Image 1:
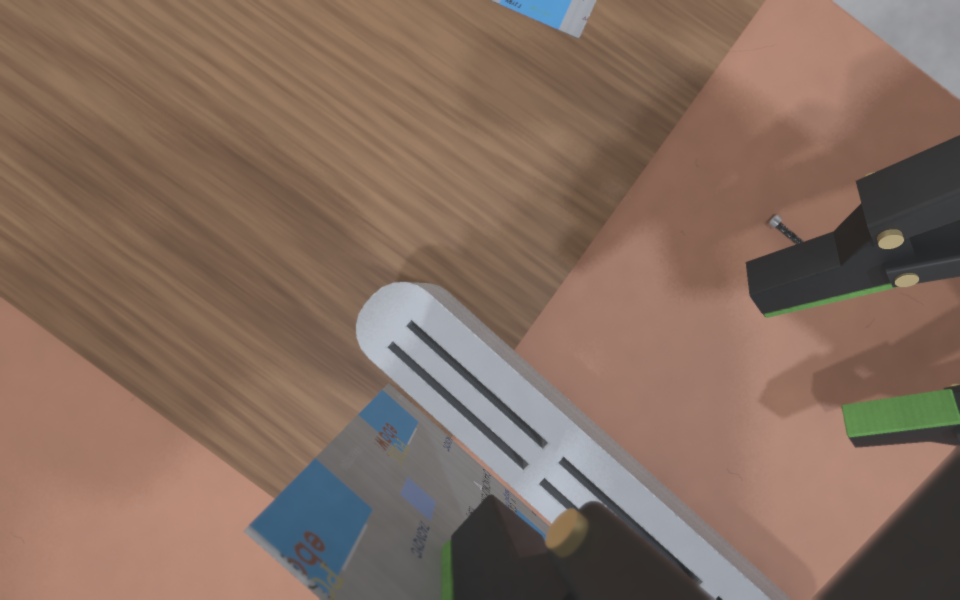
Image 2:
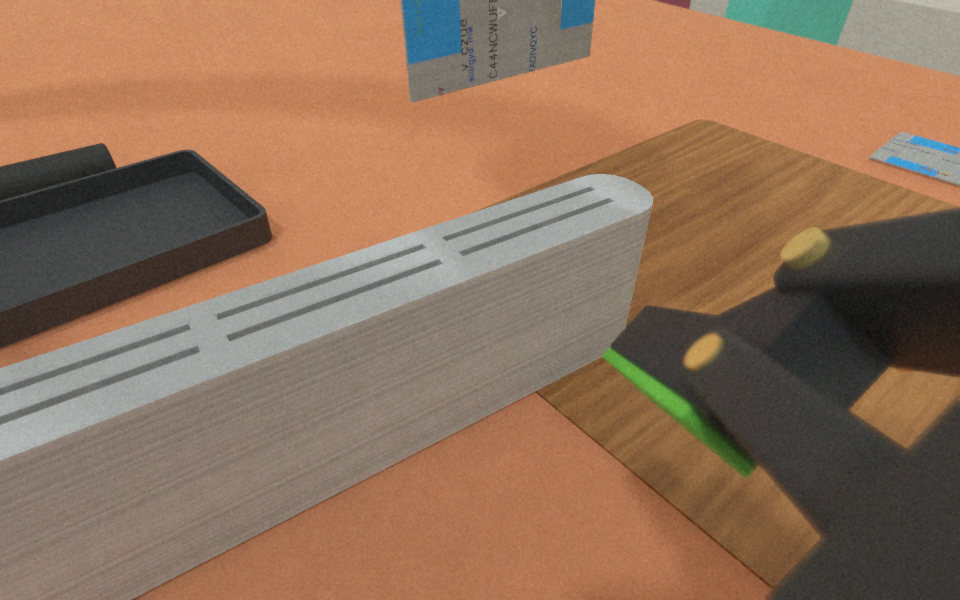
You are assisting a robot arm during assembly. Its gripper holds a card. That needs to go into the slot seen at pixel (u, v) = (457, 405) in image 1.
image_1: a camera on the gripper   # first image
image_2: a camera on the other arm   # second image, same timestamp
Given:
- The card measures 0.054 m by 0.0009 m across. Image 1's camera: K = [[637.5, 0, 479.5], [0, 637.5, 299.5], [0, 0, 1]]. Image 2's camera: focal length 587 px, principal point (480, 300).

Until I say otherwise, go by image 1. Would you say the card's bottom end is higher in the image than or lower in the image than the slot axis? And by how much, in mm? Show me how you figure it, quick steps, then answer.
Leading end at (472, 459), slot at (457, 405)
Gap along the axis ≈ 41.0 mm
Pushed straight in, it lands at (481, 423)
Its miss has a component of 17.3 px down in the image
Scale that way ≈ 3.29 px/mm
Offset = 17.3 / 3.29 = 5.3 mm
Answer: 5.3 mm lower

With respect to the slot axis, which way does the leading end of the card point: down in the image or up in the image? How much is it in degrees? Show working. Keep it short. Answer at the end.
Leading end at (472, 459)
30 mm back along its center line: (466, 505)
If it were straight, that would be at (462, 501)
The difference has a component of 3.6 px down in the image
At about 5.2 px/mm, that's 3.6 / 5.2 = 0.7 mm
Its tail end leans asin(0.7 / 30) = 1° that way, so its leading end points up in the image
Answer: 1° up

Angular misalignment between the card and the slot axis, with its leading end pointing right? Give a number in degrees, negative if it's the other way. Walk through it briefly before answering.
Leading end at (472, 459)
30 mm back along its center line: (466, 505)
If it were straight, that would be at (462, 501)
The difference has a component of 4.3 px right
At about 5.21 px/mm, that's 4.3 / 5.21 = 0.8 mm
Its tail end leans asin(0.8 / 30) = 2° that way, so its leading end points left
Answer: -2
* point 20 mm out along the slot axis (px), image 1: (451, 419)
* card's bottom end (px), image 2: (506, 77)
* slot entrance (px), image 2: (523, 210)
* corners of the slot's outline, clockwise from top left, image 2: (441, 235), (590, 185), (595, 188), (446, 239)
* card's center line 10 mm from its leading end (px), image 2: (507, 35)
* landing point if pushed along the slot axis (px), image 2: (501, 220)

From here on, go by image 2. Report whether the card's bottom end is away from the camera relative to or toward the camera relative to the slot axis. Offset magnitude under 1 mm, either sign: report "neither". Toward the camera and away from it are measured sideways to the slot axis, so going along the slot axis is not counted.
toward

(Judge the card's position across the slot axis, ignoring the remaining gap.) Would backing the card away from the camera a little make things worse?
No
